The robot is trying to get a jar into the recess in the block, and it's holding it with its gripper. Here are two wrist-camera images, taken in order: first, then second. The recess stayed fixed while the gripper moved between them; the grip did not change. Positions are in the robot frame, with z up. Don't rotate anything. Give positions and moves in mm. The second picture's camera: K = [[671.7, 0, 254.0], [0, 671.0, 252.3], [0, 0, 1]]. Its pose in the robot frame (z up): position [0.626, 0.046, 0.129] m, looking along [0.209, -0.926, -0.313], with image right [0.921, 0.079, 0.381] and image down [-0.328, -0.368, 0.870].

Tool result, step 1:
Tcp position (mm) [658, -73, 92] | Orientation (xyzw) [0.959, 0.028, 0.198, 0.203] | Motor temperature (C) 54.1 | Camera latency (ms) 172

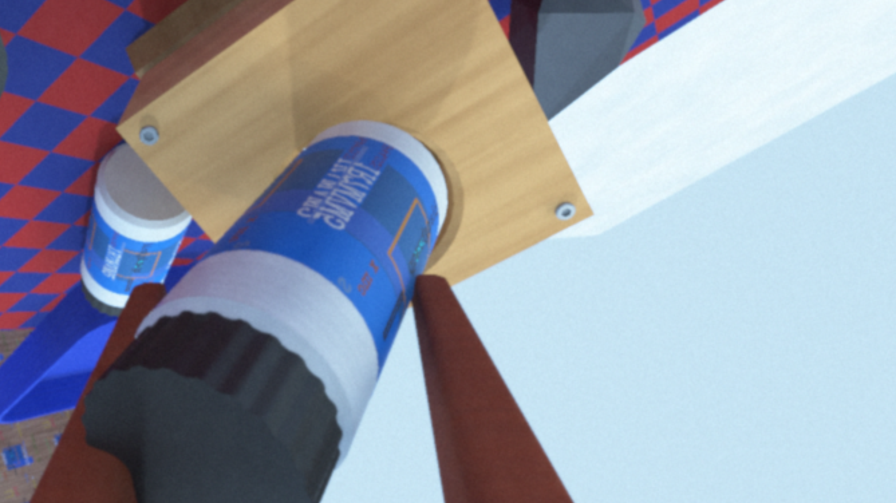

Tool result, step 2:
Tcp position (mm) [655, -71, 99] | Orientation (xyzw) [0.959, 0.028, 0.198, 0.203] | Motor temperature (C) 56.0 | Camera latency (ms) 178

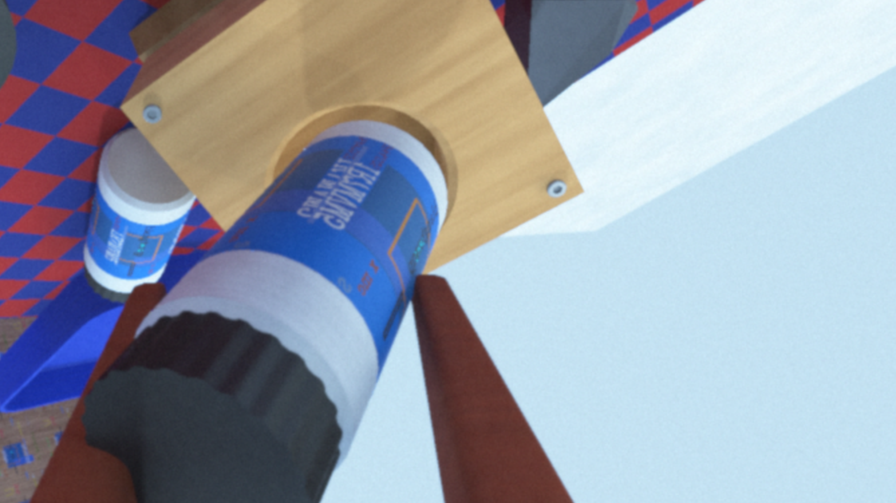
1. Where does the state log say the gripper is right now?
[655, -71, 99]

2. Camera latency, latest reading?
178 ms

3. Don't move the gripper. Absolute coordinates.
[655, -71, 99]

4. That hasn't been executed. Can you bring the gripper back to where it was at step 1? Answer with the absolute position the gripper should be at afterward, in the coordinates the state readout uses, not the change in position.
[658, -73, 92]
